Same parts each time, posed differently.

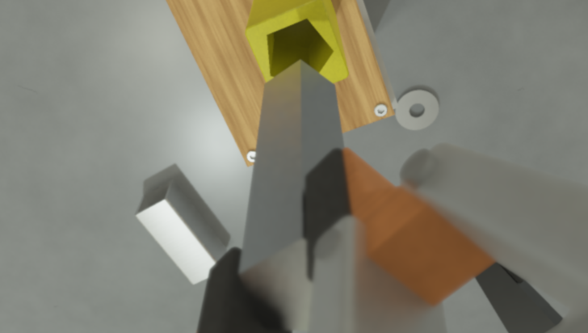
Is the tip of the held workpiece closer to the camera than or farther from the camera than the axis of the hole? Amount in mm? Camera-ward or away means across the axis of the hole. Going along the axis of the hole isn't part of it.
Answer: Farther, 2.5 mm

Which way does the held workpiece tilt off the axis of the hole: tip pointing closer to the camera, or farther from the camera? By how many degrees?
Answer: 0 deg

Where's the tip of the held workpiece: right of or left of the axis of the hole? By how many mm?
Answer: Right, 0.4 mm

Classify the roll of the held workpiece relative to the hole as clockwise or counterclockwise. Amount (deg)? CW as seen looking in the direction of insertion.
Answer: Counterclockwise, 13 deg
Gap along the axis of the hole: 29.4 mm

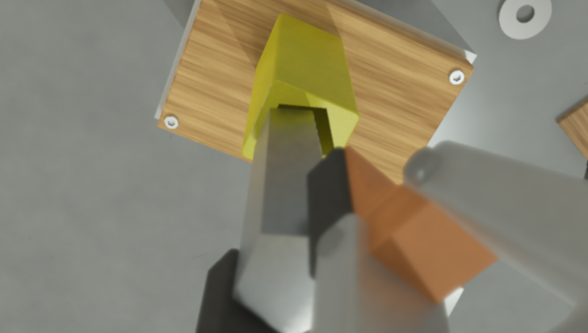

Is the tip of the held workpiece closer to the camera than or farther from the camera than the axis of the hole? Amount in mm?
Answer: Closer, 0.2 mm

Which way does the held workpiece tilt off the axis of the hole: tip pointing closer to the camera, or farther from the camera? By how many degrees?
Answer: Farther, 9 deg

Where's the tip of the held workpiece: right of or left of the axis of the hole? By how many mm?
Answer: Left, 3.0 mm

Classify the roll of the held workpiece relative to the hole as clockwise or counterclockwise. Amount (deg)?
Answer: Counterclockwise, 1 deg
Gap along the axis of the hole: 1.6 mm
